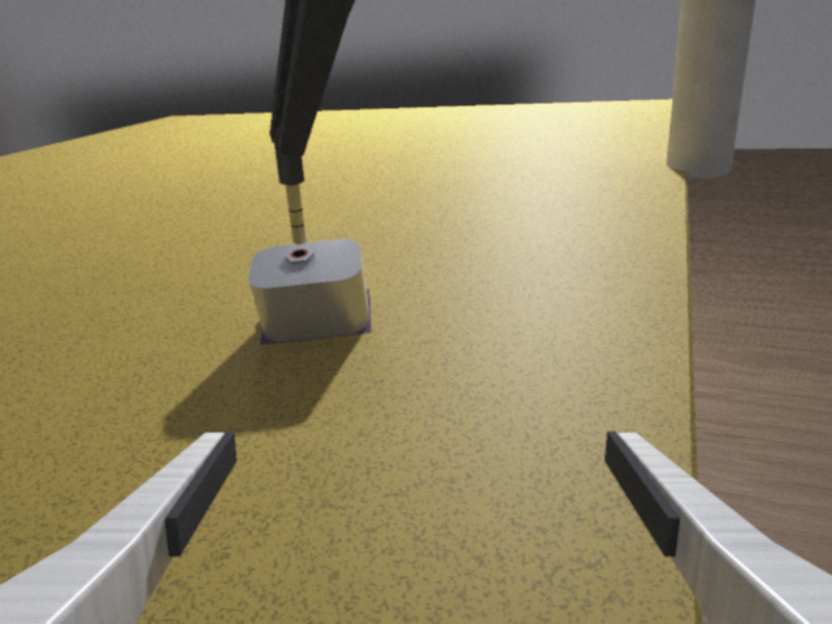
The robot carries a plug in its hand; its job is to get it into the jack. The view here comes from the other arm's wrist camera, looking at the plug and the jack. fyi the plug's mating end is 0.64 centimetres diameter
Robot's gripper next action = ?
Tilt the plug's rear end 4° left and 5° toward the camera, pivoting on its tip. Shift the plug 1.3 mm left and 5.9 mm away from the camera. Then slide it straight in.
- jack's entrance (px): (299, 253)
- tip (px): (299, 242)
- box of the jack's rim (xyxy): [292, 249, 306, 257]
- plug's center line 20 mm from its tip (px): (294, 202)
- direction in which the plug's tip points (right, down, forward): [0.01, 0.85, 0.53]
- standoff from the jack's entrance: 9.2 mm
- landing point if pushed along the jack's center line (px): (303, 259)
